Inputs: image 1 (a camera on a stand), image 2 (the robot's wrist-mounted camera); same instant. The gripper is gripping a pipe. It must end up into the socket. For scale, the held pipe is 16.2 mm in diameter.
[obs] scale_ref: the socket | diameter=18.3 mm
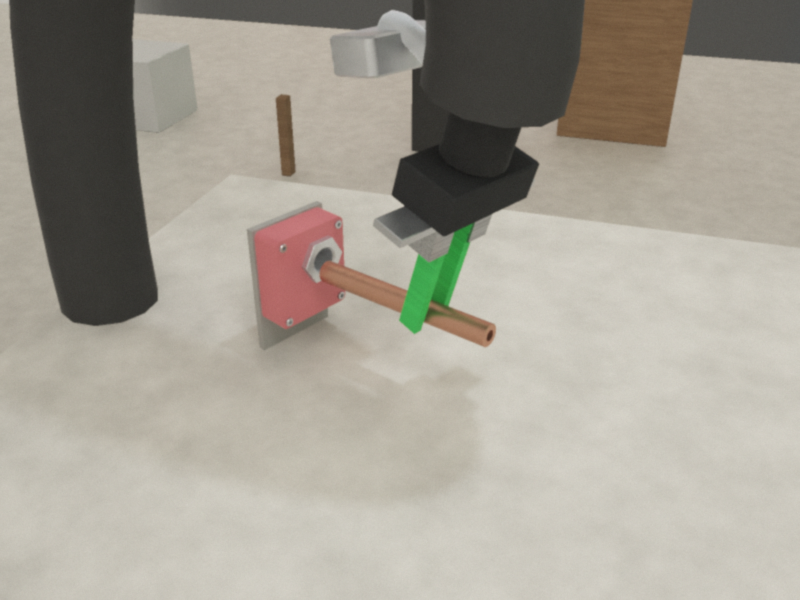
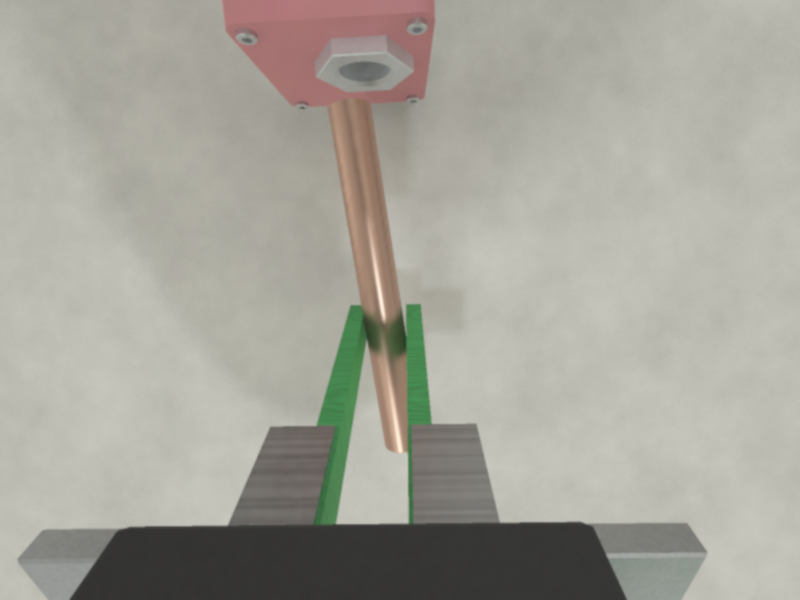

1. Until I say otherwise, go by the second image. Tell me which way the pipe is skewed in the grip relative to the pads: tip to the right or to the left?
left

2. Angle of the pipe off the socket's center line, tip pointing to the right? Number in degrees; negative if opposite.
-6

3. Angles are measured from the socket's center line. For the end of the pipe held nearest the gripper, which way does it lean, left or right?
right

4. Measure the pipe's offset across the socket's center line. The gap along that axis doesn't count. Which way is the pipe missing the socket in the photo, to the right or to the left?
It's missing it to the left.

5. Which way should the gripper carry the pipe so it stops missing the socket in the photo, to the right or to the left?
It should carry it to the right.

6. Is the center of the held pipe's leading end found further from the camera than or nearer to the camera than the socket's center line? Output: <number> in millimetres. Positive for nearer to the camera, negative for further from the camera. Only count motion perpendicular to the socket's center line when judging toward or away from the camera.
-3.3

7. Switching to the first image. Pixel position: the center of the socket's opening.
(324, 260)

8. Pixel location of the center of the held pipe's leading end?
(327, 271)

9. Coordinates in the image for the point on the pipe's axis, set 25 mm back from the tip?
(353, 281)

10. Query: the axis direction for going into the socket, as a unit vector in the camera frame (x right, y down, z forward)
[-0.74, -0.36, 0.58]

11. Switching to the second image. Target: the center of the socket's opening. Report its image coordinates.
(364, 75)

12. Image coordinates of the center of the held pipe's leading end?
(349, 107)

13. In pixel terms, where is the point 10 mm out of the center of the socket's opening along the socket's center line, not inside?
(366, 104)

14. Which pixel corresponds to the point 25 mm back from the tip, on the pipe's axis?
(360, 175)

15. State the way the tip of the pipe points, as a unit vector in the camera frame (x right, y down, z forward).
[-0.15, -0.98, -0.16]

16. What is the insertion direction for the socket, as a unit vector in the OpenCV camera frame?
[-0.05, -0.99, -0.16]

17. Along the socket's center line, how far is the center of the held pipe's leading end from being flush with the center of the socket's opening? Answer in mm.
9.6 mm

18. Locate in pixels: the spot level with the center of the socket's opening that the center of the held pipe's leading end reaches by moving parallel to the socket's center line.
(347, 79)

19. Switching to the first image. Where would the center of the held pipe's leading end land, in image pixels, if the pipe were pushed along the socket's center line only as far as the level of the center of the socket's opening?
(318, 266)

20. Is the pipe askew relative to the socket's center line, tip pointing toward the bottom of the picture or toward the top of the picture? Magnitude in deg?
4° down

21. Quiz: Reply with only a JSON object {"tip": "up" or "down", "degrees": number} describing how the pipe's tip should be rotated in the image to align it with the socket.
{"tip": "up", "degrees": 4}

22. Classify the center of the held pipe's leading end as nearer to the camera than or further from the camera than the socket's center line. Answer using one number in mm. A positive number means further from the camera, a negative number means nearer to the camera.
-3.5

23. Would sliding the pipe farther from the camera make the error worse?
No
